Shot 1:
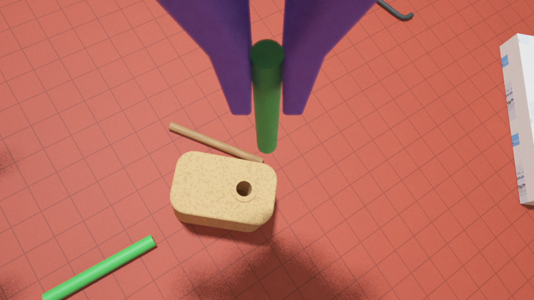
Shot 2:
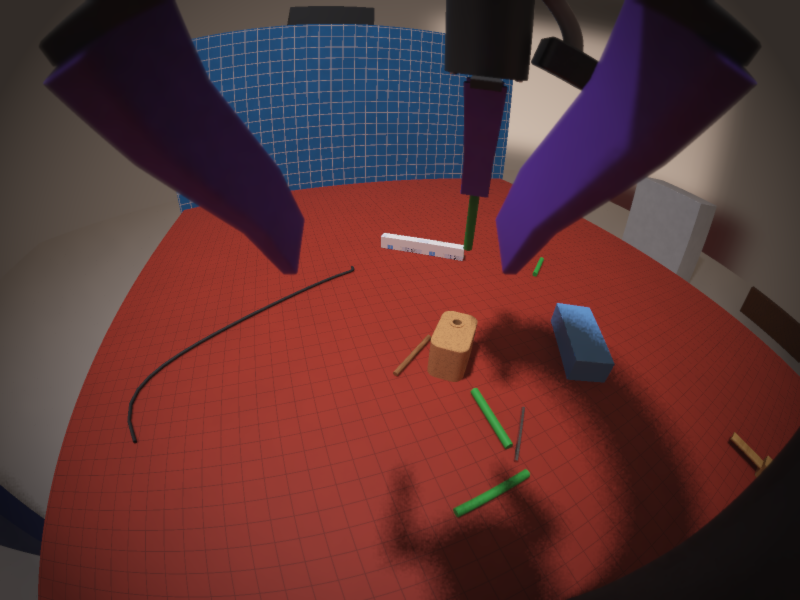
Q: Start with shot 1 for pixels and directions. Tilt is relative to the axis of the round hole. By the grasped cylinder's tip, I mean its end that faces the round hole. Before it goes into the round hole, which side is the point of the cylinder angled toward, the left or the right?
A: It's angled toward the right.
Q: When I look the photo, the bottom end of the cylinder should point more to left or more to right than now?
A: left
